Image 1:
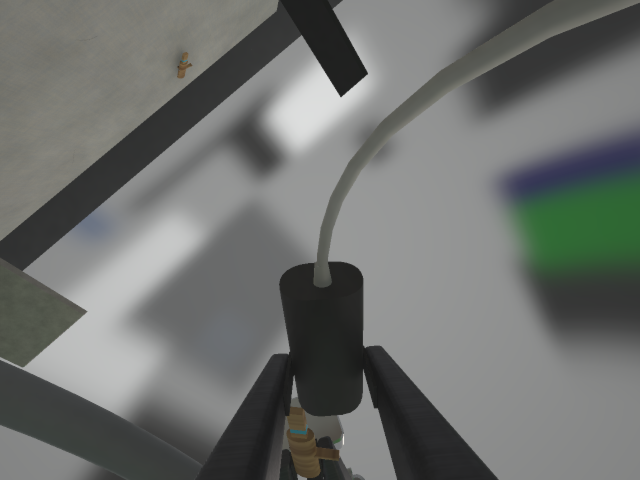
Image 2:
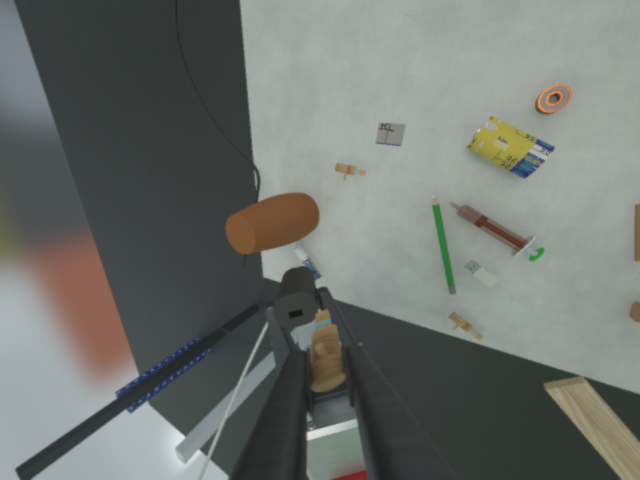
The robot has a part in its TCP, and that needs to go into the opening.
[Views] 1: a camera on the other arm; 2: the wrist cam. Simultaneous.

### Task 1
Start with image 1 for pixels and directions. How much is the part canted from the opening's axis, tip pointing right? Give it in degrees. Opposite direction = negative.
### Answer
-1.2
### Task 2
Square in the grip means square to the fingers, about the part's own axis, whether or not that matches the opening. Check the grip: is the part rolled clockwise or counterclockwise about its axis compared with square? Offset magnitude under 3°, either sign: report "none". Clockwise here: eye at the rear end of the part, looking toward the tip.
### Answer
Counterclockwise
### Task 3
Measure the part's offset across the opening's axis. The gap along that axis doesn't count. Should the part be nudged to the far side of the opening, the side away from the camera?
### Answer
No
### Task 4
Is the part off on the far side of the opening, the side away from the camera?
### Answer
Yes
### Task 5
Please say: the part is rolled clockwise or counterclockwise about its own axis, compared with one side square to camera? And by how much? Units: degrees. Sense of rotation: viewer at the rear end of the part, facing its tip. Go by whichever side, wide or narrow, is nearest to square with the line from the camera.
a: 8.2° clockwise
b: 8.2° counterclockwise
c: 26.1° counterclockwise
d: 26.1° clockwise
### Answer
c
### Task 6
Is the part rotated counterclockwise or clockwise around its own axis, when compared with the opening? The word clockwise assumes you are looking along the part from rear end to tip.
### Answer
Counterclockwise
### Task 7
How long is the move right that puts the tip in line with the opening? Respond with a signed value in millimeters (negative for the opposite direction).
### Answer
+14.3
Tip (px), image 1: [295, 410]
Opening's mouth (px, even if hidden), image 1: [331, 394]
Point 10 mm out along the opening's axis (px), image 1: [332, 410]
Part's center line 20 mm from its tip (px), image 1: [301, 440]
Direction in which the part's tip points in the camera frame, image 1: [-0.09, -0.91, -0.41]
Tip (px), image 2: [322, 313]
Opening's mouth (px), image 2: [295, 314]
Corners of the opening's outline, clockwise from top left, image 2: [288, 312], [301, 309], [303, 315], [290, 319]
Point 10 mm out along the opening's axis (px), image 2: [294, 323]
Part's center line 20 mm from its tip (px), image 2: [324, 338]
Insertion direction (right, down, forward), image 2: [-0.05, -0.20, 0.98]
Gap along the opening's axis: 10.0 mm
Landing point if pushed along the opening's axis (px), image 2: [321, 304]
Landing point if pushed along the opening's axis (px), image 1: [292, 394]
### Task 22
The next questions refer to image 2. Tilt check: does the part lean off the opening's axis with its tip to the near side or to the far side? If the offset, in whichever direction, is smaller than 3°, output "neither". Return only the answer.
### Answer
neither
